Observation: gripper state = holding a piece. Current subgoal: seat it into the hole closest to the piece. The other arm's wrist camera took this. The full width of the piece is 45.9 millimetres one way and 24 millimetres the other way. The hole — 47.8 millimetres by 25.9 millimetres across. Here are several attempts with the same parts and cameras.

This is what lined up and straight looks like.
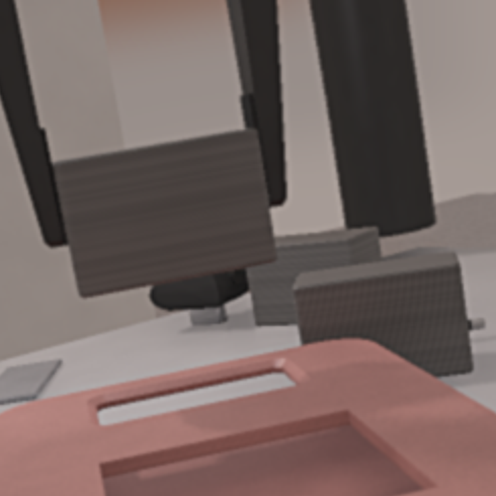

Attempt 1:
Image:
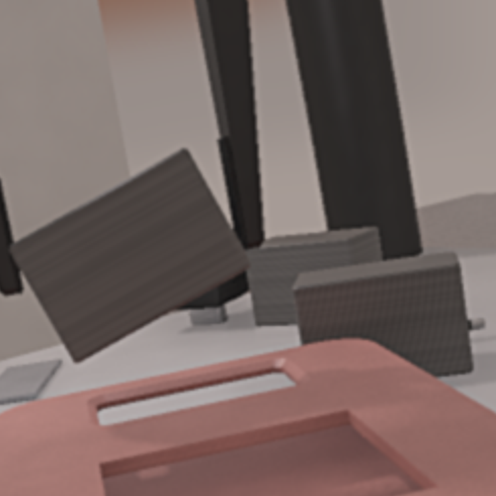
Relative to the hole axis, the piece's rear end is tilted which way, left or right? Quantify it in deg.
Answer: Left, 19°
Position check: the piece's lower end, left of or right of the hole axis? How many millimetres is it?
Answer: Left, 4 mm
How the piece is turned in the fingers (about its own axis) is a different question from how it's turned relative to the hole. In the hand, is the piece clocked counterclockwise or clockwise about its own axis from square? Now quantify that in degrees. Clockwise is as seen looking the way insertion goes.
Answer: Clockwise, 8°
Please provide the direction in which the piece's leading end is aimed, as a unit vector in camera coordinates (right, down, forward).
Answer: [0.49, 0.87, 0.09]

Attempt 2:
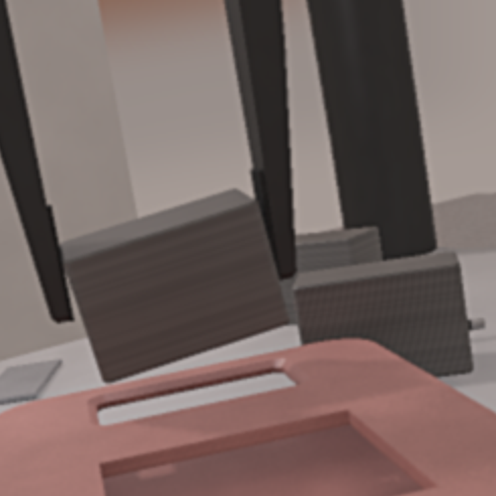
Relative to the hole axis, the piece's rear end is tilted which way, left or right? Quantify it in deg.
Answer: Left, 6°
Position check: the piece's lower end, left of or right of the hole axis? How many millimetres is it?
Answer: Right, 1 mm
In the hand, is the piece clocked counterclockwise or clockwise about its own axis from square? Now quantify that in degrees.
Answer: 0°
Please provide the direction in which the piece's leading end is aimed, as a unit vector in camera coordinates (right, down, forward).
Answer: [0.26, 0.92, 0.30]

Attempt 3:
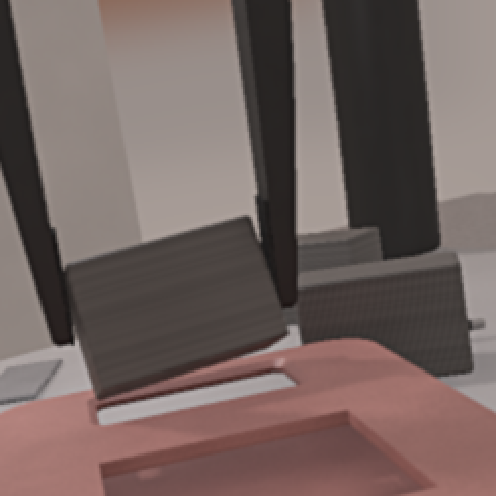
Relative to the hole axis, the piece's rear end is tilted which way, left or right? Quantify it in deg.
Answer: Left, 7°
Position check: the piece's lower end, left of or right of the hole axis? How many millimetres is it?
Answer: 0 mm
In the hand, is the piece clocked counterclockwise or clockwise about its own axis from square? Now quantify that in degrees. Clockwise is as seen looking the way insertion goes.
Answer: Counterclockwise, 5°
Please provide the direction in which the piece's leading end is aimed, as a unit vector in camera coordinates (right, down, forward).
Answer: [0.31, 0.95, -0.10]

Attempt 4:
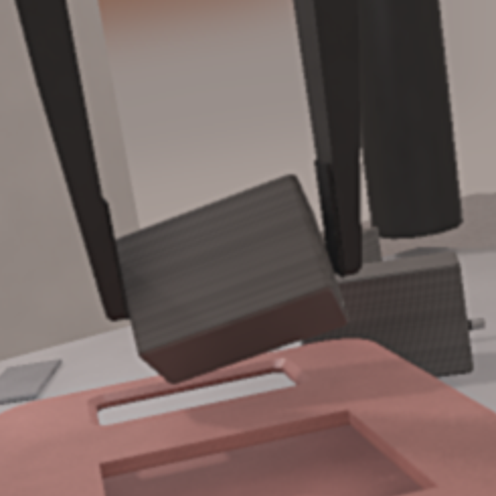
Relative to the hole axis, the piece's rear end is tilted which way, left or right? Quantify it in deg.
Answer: Left, 5°
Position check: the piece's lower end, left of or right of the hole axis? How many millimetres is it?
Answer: Right, 14 mm
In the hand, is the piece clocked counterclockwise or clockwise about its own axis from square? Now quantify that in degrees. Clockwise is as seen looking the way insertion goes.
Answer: Clockwise, 19°
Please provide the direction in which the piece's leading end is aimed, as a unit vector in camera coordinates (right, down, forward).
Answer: [0.25, 0.88, -0.40]

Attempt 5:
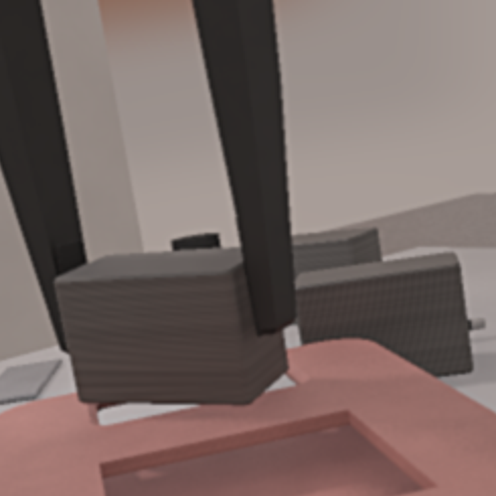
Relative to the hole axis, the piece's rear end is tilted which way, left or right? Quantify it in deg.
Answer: 0°
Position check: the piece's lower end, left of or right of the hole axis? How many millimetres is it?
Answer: Left, 3 mm
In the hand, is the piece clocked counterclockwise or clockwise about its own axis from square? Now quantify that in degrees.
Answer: 0°
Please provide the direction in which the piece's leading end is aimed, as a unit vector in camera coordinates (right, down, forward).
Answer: [0.15, 0.95, 0.26]

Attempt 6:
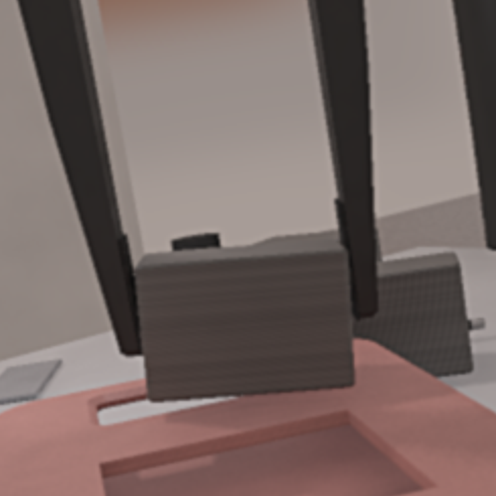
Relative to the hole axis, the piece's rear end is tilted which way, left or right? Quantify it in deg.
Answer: Right, 5°
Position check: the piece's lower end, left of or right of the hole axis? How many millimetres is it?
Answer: Right, 13 mm
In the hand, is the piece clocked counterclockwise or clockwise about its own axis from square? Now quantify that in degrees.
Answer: 0°
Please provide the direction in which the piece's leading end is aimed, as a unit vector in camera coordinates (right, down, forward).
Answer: [0.08, 0.98, 0.18]

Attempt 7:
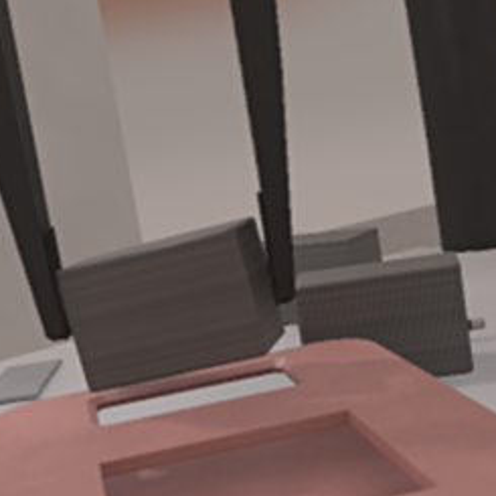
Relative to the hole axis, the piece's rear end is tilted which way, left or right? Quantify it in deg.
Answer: Left, 5°
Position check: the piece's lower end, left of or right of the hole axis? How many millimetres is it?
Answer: 0 mm
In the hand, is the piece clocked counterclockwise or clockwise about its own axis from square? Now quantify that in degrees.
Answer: Clockwise, 14°
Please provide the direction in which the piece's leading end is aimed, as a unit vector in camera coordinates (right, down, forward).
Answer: [0.26, 0.95, 0.15]
